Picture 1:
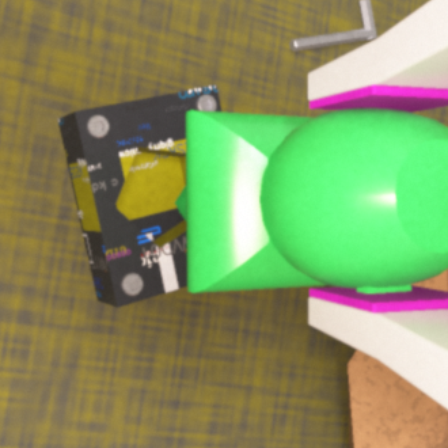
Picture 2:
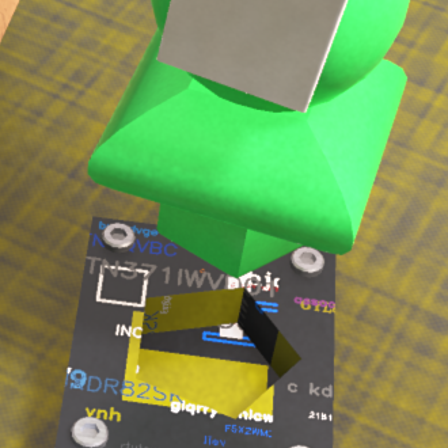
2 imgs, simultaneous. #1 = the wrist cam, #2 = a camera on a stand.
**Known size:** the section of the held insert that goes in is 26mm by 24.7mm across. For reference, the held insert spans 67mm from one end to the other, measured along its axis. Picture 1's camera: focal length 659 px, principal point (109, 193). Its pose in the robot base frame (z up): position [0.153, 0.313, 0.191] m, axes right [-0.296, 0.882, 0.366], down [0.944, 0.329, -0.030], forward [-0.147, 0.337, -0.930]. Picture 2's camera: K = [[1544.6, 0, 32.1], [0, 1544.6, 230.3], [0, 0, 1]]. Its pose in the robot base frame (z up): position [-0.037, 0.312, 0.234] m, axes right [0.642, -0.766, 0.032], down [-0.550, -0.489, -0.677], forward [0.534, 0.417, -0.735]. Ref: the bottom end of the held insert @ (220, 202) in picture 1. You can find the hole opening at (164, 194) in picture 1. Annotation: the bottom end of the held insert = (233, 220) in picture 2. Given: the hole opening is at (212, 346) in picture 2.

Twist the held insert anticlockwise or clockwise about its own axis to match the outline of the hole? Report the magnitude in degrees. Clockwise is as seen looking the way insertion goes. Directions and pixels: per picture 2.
anticlockwise, 13°
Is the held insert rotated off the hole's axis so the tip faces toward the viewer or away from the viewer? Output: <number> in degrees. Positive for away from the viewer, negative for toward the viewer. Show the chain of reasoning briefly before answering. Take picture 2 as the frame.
If it were straight, the held insert would be seen about 44° from end-on
It's seen about 44° from end-on
Its rear end leans 44 - 44 = 0°
Final answer: 0
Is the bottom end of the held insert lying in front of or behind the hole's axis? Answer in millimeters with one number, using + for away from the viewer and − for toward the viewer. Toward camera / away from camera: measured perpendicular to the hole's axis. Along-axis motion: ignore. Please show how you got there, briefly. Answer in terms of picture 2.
Picture 2: tip at (233, 220), hole at (212, 346)
Picture 1: tip at (220, 202), hole at (164, 194)
Let g be the gap along the axis, d the offset away from picture 2's camera, and s the offset to the right in picture 2
s ≈ -0.4 mm
In picture 2 it looks 21.3 mm out along the axis: 0.63 g + 0.77 d = 21.3
In picture 1 it looks 3.1 mm across the axis (down is positive): 1.0 d + 0.08 s = 3.1
Solving: g = 30.0 mm, d = 3.1 mm
Final answer: 3.1
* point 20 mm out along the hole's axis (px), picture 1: (197, 192)
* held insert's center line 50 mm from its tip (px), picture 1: (364, 198)
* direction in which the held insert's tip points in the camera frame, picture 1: [-0.37, 0.03, 0.93]
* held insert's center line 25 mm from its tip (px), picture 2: (254, 110)
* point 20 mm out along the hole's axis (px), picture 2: (226, 273)
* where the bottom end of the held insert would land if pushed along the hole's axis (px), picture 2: (212, 333)
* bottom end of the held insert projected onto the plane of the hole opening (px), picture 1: (167, 204)
